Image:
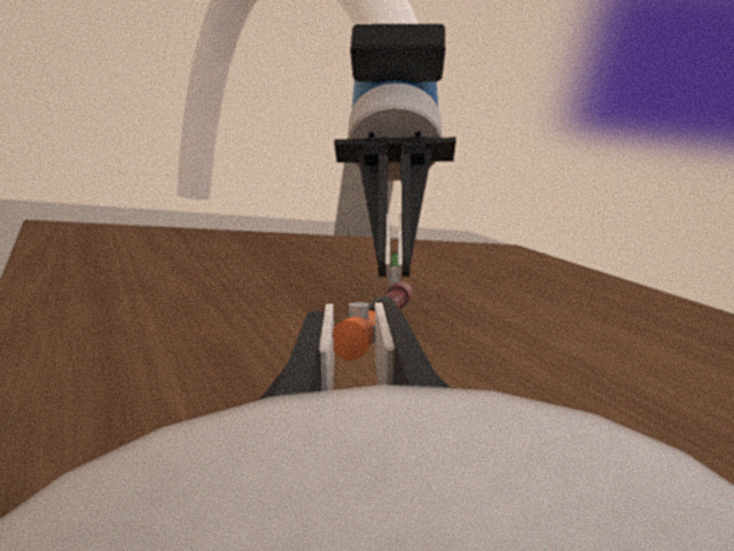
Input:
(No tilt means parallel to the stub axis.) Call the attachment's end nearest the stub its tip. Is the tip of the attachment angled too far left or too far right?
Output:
Too far right
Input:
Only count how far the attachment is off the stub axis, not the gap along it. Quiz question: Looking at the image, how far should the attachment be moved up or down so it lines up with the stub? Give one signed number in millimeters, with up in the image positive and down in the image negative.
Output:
-2.3 mm
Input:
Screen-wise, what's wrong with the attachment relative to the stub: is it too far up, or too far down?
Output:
It's too far up on the screen.
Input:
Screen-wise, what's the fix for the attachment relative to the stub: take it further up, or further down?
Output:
Take it further down on the screen.
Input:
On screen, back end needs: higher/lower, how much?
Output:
Lower, 3.2°
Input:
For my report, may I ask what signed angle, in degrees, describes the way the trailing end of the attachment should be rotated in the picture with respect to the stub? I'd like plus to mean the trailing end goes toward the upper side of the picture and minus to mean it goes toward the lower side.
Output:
-3.2°
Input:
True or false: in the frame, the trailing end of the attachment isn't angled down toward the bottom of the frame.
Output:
True
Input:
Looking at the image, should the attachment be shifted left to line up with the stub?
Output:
Yes
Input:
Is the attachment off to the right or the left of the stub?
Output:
It's off to the right.
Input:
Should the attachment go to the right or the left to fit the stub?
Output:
It should go to the left.
